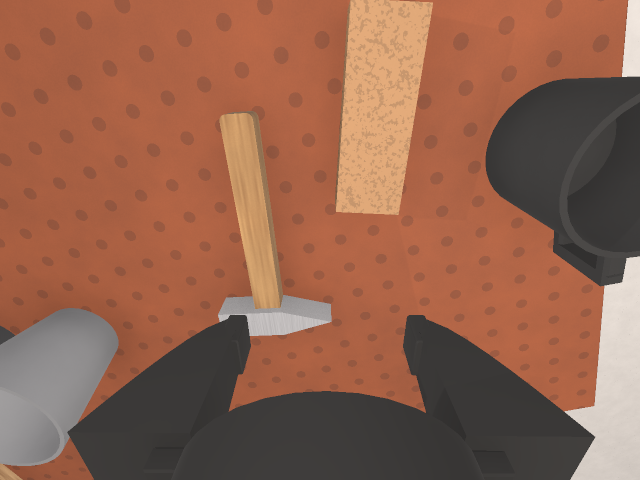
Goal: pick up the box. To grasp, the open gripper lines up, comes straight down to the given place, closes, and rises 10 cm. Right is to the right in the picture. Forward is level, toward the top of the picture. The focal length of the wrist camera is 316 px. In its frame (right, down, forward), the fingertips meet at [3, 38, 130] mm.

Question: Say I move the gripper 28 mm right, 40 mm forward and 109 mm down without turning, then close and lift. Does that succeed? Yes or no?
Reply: Yes
